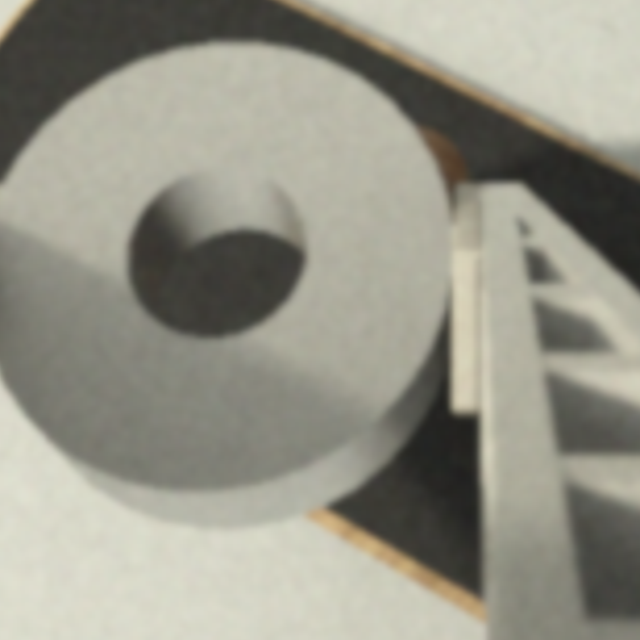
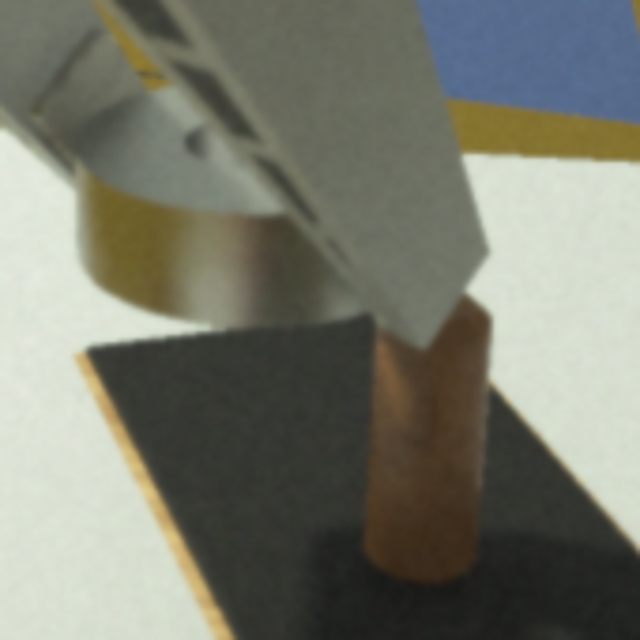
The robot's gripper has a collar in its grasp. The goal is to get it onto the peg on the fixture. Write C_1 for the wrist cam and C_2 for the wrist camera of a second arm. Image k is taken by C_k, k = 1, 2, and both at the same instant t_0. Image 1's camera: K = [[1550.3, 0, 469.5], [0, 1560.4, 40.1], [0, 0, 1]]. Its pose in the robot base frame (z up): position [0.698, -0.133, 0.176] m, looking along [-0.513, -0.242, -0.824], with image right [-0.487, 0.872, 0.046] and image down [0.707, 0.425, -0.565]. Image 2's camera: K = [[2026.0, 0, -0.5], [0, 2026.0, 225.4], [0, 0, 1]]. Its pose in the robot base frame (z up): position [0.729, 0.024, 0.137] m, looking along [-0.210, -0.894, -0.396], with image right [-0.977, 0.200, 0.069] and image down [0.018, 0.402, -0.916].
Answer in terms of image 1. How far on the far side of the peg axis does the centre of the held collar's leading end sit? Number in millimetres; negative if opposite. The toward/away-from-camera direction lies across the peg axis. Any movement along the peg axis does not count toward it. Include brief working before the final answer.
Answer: Image 1: leading end at [239, 306], peg at [402, 176]
Image 2: leading end at [250, 251], peg at [436, 302]
Let g be the gap along the axis, d the offset away from image 1's camera, and s the offset to the right in image 1
s ≈ -17.7 mm
In image 1 it looks -10.1 mm out along the axis: 0.42 g + 0.9 d + 0.12 s = -10.1
In image 2 it looks 4.3 mm out along the axis: 0.9 g + 0.41 d - 0.17 s = 4.3
Solving: g = 6.9 mm, d = -12.1 mm
Final answer: -12.1
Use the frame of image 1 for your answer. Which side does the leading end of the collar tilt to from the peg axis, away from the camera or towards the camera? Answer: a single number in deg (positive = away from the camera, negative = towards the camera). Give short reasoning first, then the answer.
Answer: If it were straight, the collar would be seen about 21° from end-on
It's seen about 22° from end-on
Its rear end leans 22 - 21 = 1° away from the camera, so its leading end points towards the camera
Final answer: -1
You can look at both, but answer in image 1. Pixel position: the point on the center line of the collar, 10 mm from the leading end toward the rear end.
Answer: [223, 265]
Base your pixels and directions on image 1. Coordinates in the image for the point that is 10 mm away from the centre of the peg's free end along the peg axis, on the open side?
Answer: [398, 132]
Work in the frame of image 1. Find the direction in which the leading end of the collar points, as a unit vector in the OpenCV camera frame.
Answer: [0.01, 0.49, 0.87]
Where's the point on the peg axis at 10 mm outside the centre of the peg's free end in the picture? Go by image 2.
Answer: [441, 222]
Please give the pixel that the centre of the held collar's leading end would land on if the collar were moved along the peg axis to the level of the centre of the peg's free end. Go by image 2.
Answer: [249, 306]
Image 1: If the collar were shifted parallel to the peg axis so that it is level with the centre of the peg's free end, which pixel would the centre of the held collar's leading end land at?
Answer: [249, 331]
